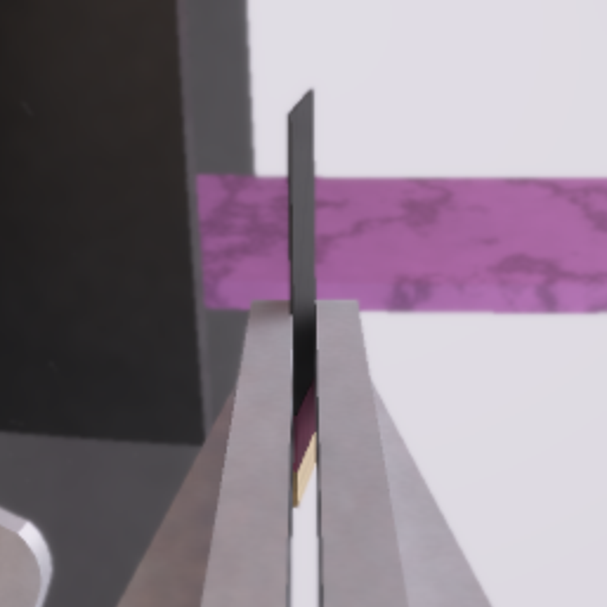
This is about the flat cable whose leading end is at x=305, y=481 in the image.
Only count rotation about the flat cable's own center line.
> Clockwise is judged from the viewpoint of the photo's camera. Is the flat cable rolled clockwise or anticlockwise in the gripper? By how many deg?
11° clockwise
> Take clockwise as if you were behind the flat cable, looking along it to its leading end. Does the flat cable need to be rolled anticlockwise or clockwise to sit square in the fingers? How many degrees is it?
11° anticlockwise
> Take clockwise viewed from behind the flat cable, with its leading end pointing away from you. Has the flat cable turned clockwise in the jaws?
yes
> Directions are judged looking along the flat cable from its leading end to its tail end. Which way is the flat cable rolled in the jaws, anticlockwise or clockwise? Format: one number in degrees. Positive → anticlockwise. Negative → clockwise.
11
